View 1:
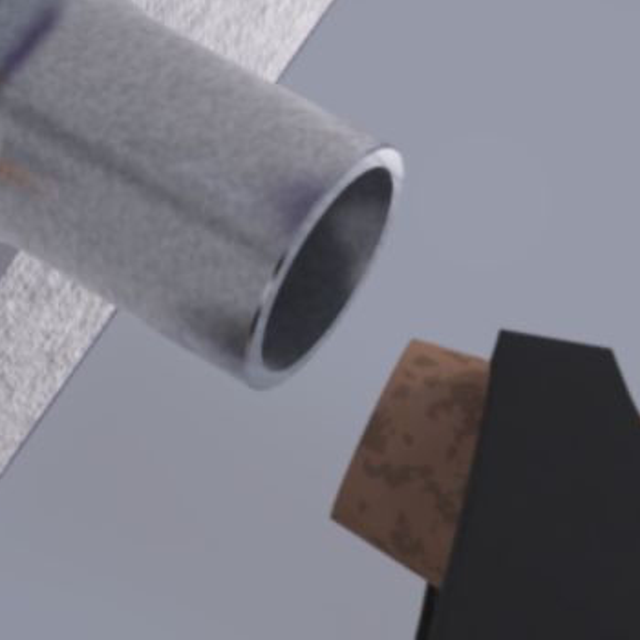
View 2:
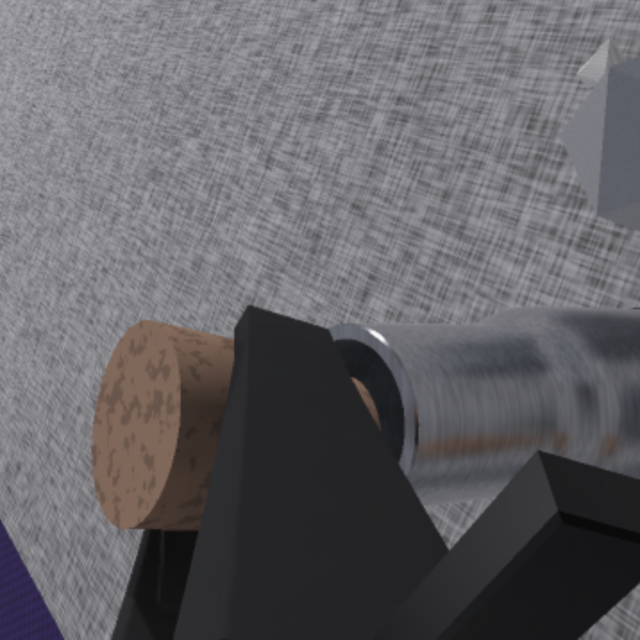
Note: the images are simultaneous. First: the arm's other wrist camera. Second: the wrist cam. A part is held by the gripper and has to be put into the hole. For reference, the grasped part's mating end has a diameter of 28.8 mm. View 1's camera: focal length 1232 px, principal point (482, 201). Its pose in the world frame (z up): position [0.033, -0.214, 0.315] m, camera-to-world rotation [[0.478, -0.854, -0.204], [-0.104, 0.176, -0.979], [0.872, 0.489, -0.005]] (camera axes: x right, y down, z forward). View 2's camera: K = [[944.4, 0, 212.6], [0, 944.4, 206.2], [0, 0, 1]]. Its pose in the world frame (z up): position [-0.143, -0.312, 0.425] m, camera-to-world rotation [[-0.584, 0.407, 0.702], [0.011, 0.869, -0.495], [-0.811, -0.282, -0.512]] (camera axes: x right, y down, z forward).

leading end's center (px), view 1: (373, 427)
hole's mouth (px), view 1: (330, 269)
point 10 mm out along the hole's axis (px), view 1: (396, 307)
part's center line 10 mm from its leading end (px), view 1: (447, 461)
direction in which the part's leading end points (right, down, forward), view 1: [-0.91, -0.41, 0.06]
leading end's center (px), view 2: (335, 445)
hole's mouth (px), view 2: (347, 417)
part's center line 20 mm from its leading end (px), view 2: (233, 433)
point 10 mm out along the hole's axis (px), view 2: (307, 420)
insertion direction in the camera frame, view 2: [0.83, 0.07, 0.56]
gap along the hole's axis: 15.5 mm
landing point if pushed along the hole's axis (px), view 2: (402, 439)
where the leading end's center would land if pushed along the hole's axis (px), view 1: (267, 364)

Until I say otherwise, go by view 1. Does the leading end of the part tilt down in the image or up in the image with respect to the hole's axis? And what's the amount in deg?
5° down

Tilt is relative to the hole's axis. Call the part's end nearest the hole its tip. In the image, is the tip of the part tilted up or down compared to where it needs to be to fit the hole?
down

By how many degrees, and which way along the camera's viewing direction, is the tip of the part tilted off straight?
8° toward the camera

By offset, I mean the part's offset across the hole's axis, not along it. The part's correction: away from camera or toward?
Away from the camera.
